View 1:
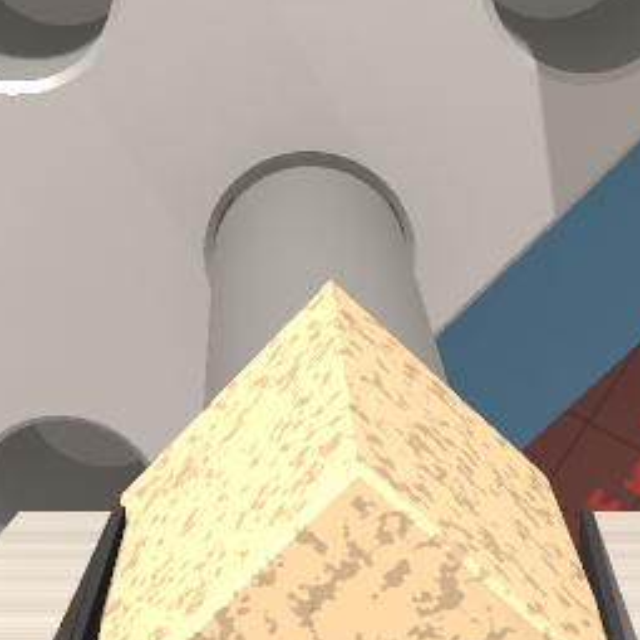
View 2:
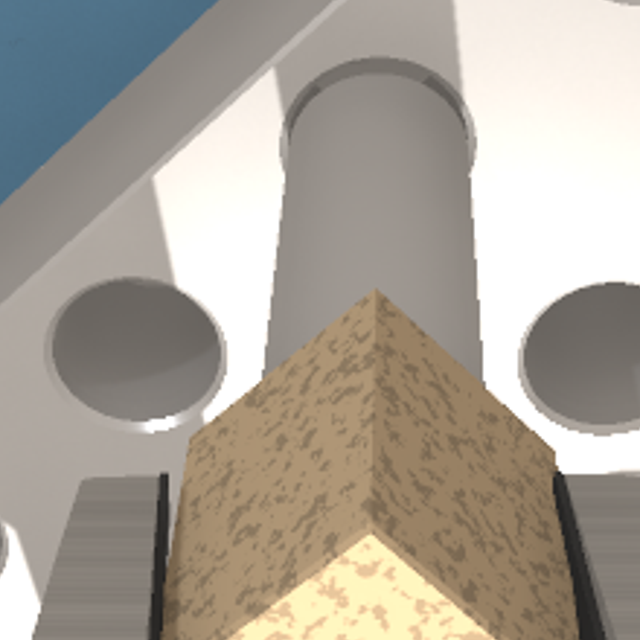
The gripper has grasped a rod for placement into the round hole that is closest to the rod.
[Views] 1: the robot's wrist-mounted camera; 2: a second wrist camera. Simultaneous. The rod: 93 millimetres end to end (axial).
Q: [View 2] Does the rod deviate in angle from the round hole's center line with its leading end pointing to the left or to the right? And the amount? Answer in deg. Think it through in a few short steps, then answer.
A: Leading end at (378, 149)
50 mm back along its center line: (373, 382)
If it were straight, that would be at (396, 381)
The difference has a component of 23.6 px to the left
At about 10.23 px/mm, that's 23.6 / 10.23 = 2.3 mm
Its back end leans asin(2.3 / 50) = 3° that way, so its leading end points to the right
Answer: right, 3 degrees
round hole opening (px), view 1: (310, 257)
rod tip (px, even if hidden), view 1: (309, 259)
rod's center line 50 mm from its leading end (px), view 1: (330, 435)
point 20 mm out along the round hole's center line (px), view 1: (308, 317)
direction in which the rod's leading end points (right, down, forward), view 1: [-0.08, -0.46, 0.88]
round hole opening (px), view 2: (377, 147)
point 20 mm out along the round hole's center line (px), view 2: (384, 227)
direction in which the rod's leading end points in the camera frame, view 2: [0.07, -0.46, 0.89]
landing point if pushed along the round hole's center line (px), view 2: (378, 147)
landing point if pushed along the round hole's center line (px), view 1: (309, 257)
